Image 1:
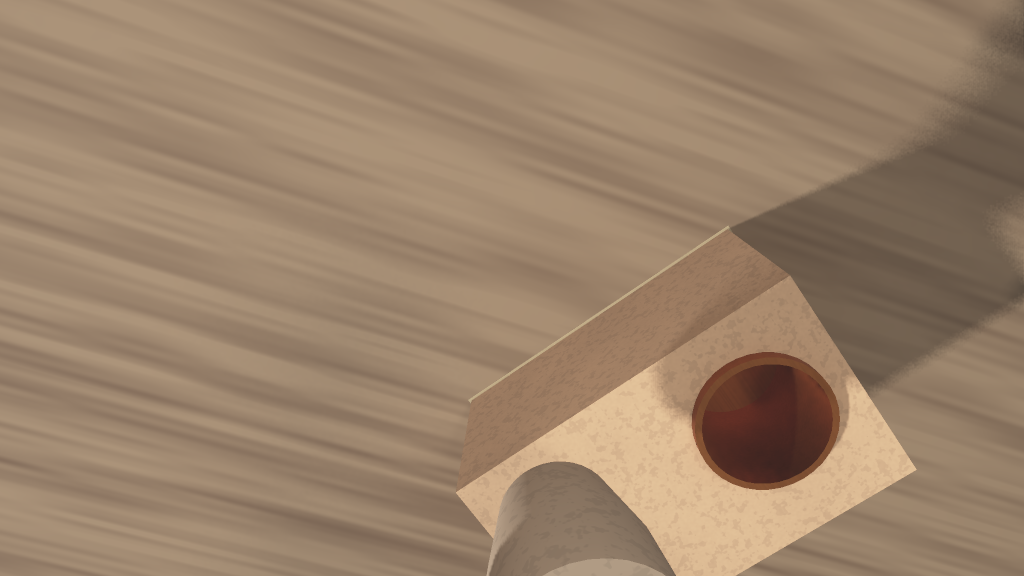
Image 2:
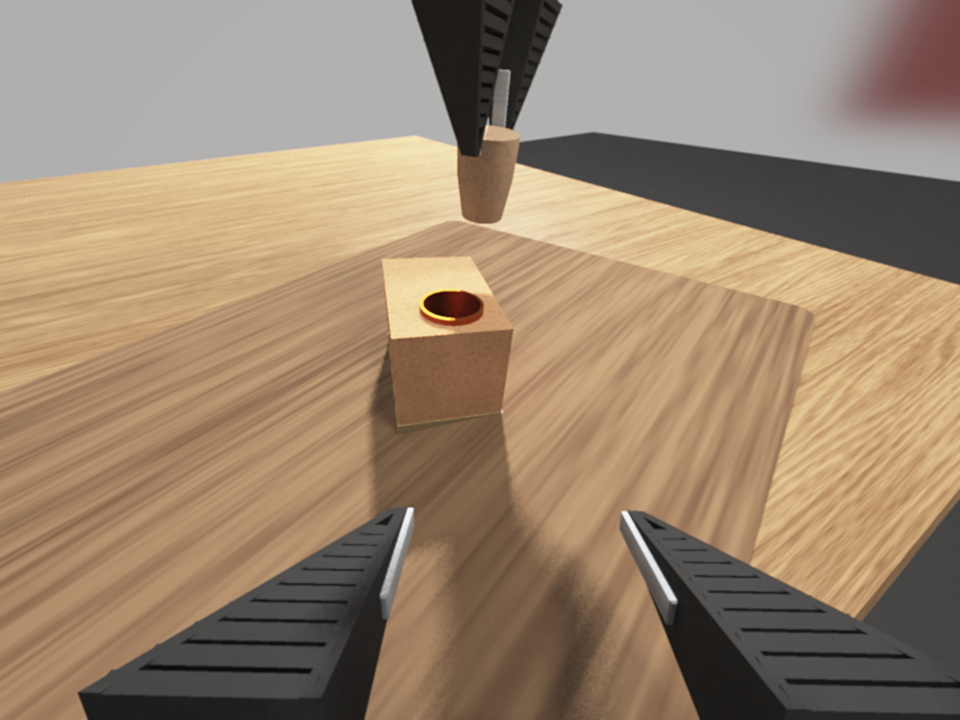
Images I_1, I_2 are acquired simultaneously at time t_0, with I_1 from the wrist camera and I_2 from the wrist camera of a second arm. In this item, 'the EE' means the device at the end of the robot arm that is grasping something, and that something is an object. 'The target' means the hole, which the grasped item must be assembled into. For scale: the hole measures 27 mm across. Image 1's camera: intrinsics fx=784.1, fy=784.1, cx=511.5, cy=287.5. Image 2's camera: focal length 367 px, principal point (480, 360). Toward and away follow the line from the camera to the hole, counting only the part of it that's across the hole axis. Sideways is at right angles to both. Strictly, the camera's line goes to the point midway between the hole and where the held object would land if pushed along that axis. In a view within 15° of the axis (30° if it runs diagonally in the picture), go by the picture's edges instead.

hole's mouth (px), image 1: (767, 425)
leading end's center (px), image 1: (557, 516)
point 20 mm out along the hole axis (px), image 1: (799, 471)
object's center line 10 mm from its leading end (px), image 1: (565, 546)
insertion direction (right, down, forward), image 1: [0.02, -0.26, 0.97]
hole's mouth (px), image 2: (452, 303)
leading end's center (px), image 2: (481, 215)
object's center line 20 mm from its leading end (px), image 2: (485, 173)
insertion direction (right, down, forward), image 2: [-0.07, 0.80, 0.60]
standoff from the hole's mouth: 28.3 mm
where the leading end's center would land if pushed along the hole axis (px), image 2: (478, 268)
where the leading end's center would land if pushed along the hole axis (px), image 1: (552, 443)
